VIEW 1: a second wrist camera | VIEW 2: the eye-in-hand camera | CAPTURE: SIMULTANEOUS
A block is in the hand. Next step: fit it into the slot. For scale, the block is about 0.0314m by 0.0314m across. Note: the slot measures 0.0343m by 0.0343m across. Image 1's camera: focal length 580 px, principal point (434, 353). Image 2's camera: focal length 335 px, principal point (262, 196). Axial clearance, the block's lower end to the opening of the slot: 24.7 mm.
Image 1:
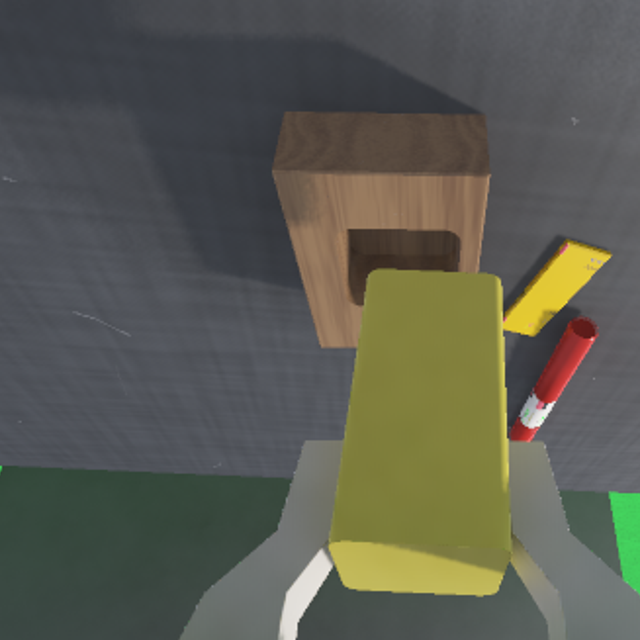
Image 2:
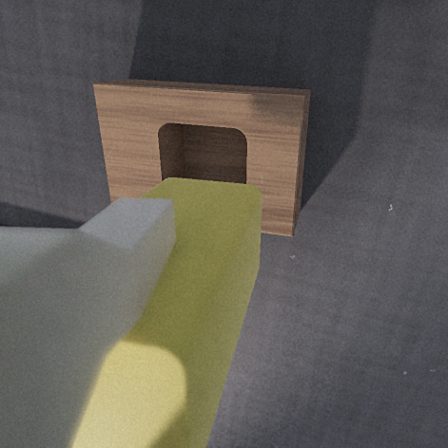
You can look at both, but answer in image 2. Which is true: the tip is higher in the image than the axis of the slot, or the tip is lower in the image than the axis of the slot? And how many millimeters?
10 mm lower
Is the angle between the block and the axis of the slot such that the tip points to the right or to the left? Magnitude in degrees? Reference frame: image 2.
4° left
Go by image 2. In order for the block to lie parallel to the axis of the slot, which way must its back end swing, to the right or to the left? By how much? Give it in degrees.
4° left
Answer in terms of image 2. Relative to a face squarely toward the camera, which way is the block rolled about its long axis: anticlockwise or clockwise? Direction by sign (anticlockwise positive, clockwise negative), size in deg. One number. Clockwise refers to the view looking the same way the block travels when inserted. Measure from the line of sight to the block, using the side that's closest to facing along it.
31
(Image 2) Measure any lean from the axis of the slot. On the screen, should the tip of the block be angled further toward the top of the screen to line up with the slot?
Yes
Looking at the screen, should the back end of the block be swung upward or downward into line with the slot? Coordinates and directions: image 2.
downward
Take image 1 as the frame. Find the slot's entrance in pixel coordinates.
(399, 271)
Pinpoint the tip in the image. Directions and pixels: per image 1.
(433, 315)
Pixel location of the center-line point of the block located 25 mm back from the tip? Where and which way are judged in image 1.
(428, 400)
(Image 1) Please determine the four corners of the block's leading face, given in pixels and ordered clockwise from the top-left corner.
(366, 268), (503, 273), (490, 354), (374, 349)
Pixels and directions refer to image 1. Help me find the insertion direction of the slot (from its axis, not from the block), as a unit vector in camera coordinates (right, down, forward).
[0.00, -0.85, 0.53]
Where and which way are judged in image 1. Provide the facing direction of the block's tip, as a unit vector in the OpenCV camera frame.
[0.04, -0.81, 0.59]
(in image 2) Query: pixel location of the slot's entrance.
(202, 171)
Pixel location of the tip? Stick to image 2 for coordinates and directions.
(211, 228)
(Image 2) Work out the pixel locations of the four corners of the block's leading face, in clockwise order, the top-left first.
(160, 176), (263, 185), (258, 277), (166, 265)
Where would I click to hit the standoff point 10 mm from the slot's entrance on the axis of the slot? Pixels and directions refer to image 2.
(191, 179)
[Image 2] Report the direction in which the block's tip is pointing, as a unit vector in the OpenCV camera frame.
[0.15, -0.34, 0.93]
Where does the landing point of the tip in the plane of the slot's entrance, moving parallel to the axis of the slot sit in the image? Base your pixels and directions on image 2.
(234, 198)
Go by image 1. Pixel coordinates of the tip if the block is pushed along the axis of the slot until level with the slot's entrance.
(433, 241)
